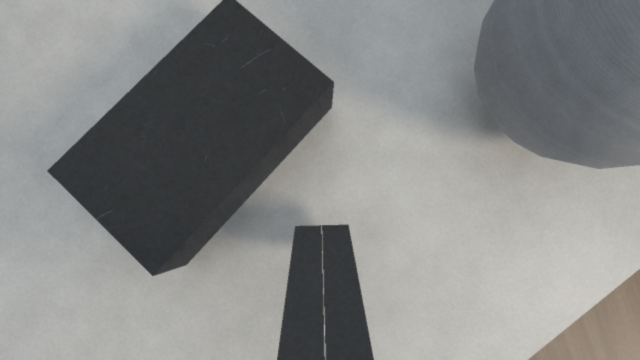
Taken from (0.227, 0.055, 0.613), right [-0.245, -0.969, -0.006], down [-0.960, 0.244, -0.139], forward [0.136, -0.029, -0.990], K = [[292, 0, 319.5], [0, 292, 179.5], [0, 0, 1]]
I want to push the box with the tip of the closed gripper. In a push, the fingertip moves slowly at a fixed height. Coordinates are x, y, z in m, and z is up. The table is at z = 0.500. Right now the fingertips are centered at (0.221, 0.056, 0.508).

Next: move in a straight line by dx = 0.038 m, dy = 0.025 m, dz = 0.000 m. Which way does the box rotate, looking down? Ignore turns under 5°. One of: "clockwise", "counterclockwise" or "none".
none

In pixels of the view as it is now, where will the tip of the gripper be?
(230, 153)

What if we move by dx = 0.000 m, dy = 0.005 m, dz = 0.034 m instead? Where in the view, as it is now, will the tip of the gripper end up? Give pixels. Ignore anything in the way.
(300, 254)

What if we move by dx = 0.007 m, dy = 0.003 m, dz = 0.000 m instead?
(308, 221)
